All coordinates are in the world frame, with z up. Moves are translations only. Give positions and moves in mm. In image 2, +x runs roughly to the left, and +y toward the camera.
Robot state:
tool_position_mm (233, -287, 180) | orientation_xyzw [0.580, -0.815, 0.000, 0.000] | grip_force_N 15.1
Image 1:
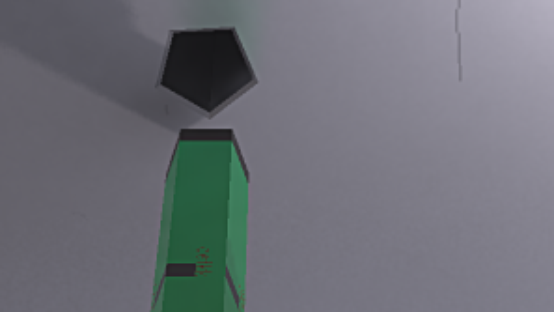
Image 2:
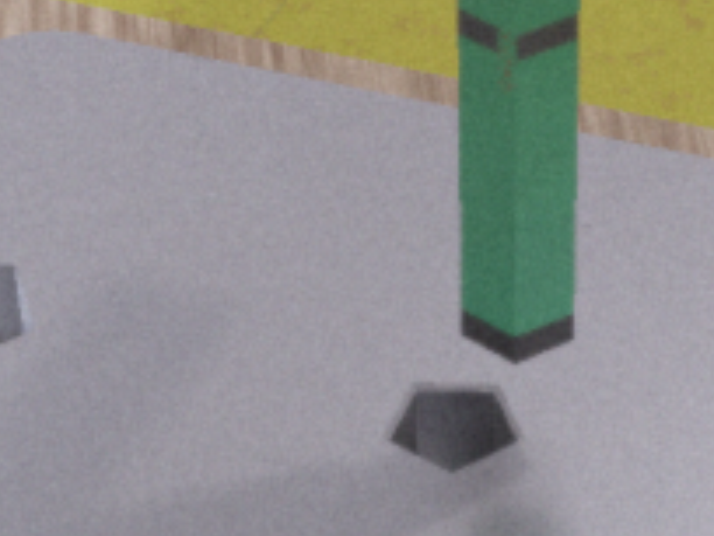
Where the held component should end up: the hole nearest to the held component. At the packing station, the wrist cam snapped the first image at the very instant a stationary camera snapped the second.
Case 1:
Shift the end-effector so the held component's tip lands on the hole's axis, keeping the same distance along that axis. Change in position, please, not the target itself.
(5, -1, 0)
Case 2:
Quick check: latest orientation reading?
[0.580, -0.815, 0.000, 0.000]
